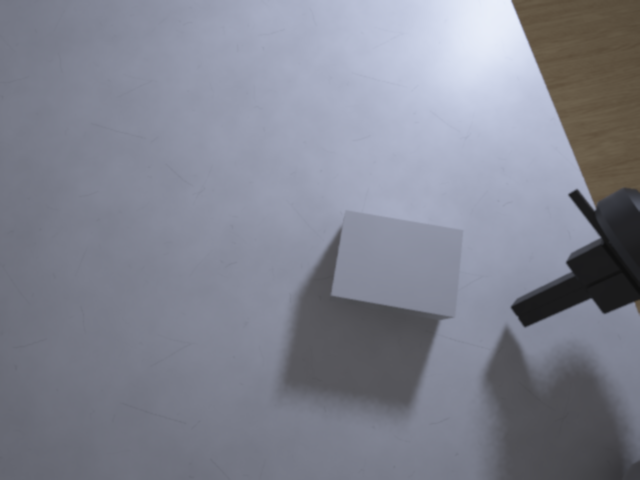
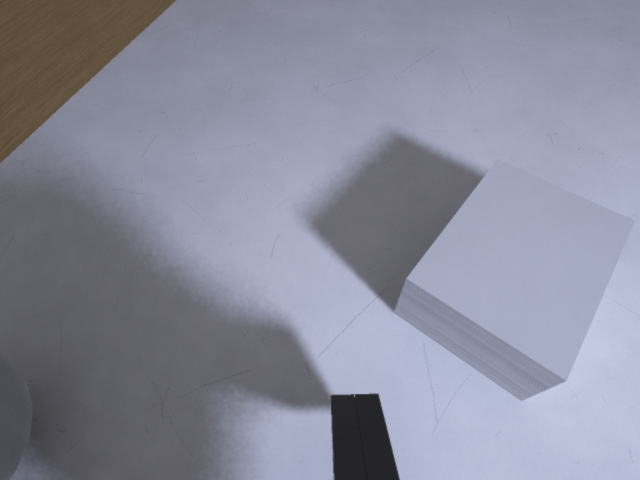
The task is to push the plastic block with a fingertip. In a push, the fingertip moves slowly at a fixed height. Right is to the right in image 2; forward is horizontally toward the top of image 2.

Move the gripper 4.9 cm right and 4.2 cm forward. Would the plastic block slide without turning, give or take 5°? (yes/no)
yes

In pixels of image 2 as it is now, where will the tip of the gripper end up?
(461, 311)
